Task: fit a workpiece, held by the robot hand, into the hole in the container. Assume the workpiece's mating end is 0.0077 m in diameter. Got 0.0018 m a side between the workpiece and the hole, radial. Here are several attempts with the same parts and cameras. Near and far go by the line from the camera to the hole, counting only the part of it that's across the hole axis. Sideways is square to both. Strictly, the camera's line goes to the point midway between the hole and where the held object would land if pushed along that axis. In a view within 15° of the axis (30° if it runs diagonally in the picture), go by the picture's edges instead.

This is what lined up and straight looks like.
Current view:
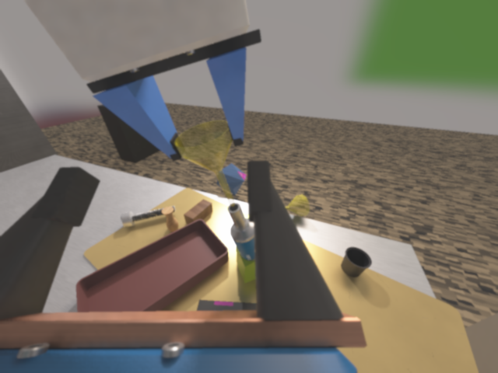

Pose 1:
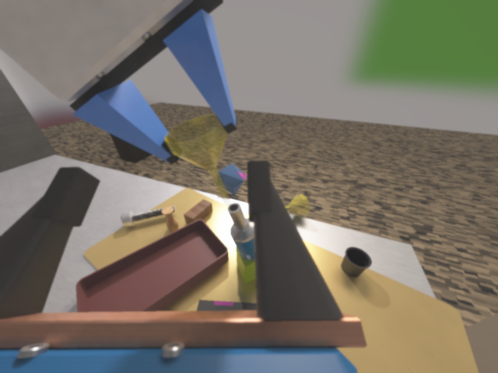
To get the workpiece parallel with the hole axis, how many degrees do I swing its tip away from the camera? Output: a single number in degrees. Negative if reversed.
0
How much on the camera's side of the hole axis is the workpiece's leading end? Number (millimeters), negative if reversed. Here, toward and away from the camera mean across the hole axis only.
5.8
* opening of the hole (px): [233, 207]
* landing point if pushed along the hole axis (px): [231, 212]
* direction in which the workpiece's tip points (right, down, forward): [0.23, 0.72, 0.65]

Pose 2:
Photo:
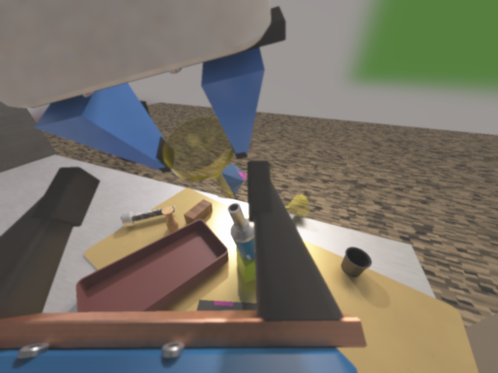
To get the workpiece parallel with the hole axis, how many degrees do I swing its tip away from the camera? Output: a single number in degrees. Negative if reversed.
-20
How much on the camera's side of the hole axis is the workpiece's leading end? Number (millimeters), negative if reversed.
2.5
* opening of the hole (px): [233, 207]
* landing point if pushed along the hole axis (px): [235, 208]
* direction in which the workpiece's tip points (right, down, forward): [0.19, 0.45, 0.87]

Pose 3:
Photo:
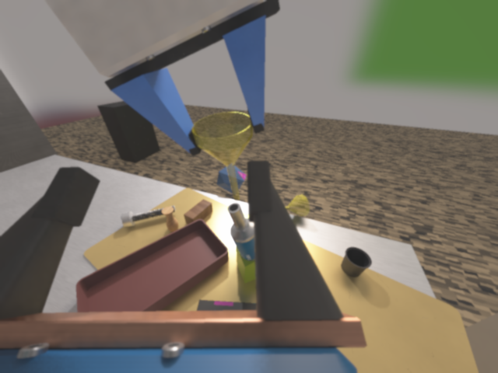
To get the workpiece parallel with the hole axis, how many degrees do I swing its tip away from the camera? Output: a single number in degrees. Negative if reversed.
-5
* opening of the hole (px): [233, 207]
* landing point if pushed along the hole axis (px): [239, 205]
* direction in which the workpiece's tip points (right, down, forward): [0.09, 0.71, 0.69]

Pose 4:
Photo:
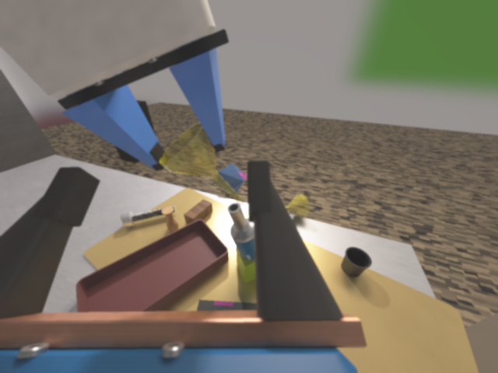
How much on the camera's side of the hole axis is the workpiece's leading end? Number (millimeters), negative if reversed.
10.1
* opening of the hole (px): [233, 207]
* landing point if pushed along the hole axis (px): [244, 209]
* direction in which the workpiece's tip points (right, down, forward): [0.55, 0.61, 0.57]
